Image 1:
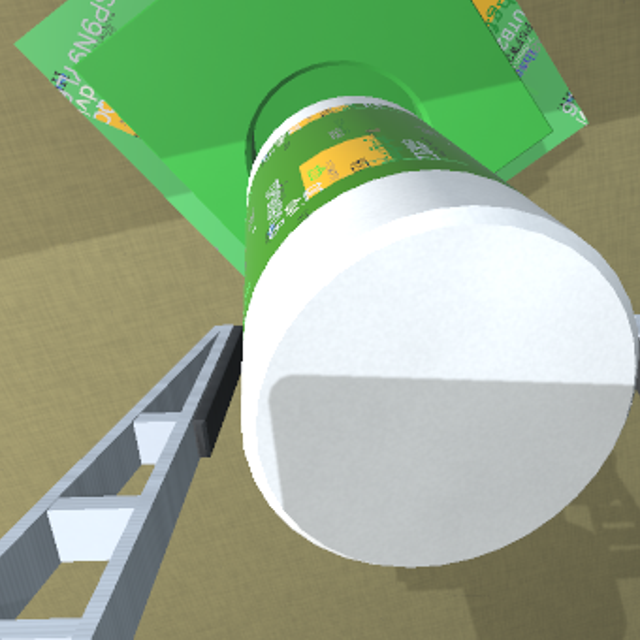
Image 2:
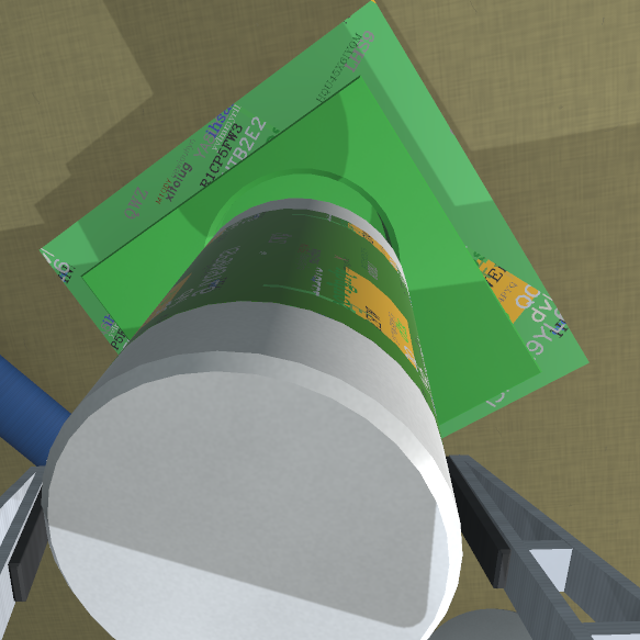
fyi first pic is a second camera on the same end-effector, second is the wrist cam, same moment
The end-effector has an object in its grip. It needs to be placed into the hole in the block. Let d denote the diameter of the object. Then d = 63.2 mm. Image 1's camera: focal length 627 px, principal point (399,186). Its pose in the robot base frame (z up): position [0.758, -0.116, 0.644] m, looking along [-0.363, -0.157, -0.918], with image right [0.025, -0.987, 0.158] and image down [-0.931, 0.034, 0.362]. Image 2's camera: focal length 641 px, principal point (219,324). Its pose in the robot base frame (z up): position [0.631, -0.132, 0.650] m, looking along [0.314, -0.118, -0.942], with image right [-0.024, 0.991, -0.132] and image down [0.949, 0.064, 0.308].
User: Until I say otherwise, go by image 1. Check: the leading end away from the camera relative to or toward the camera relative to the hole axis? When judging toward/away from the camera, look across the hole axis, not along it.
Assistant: toward

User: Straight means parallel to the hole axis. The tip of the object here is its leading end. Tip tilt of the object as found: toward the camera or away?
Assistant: As found, the tip is tilted 4° away from the camera.

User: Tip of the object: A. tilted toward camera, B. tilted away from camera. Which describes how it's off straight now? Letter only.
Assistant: B

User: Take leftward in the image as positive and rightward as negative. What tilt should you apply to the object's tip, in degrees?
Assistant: -4°

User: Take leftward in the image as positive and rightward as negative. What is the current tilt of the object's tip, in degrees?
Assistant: 4°

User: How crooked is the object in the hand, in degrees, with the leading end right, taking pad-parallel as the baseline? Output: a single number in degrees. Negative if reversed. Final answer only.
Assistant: -12

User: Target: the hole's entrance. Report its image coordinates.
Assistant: (342,155)

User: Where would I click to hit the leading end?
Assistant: (352,197)

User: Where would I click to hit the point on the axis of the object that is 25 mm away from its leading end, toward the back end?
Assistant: (366,225)

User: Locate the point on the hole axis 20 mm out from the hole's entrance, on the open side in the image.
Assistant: (346,174)

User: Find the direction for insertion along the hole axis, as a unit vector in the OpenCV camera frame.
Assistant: [-0.16, -0.36, 0.92]

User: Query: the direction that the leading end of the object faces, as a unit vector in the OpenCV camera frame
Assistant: [-0.22, -0.29, 0.93]

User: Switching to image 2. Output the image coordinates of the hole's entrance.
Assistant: (299,268)

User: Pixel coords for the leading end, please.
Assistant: (296,303)

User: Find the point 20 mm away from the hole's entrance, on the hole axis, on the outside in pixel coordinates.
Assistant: (298,282)

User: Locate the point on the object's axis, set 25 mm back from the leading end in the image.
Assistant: (288,336)

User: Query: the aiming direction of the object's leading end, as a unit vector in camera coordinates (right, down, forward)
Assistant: [0.19, -0.38, 0.91]

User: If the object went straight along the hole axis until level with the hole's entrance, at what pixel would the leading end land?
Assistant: (299,270)

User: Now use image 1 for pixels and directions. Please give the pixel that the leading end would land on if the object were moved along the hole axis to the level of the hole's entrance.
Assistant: (342,153)
